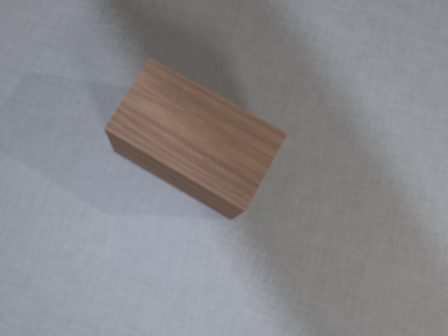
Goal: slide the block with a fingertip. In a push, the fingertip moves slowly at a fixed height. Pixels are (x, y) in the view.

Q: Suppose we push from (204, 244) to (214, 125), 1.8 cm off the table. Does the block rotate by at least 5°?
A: Yes.

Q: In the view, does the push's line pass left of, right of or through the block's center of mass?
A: Right of it

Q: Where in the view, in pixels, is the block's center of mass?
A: (192, 143)

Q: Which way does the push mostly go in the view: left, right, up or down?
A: up
